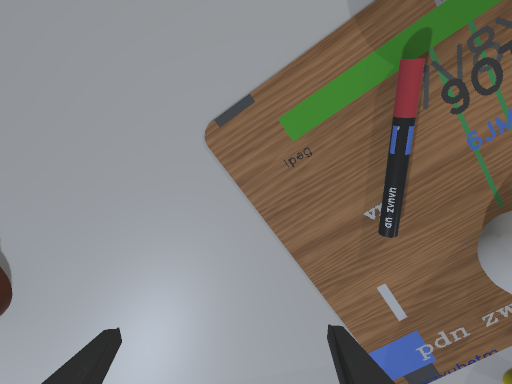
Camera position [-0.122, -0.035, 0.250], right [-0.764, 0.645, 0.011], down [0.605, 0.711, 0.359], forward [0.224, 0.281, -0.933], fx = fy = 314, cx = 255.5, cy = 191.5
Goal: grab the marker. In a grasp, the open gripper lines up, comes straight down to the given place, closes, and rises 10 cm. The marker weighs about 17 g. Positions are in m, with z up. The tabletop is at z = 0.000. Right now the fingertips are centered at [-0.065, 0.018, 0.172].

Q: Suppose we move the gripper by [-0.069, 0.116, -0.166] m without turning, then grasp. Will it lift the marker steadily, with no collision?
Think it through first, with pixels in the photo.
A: Open fingertips: [350, 222] and [426, 221]
Their height above the table: 0.006 m
Way in: clear.
The fingers overlap it by 0.010 m from their tips.
Width at the pads: 0.015 m
Once gripped, the pads press on it head-on.
Weight: about 17 g
Center of mass: [398, 154], 0.060 m horizontally from the middle of where it's gripped
The pads can hold that.
Answer: Yes.
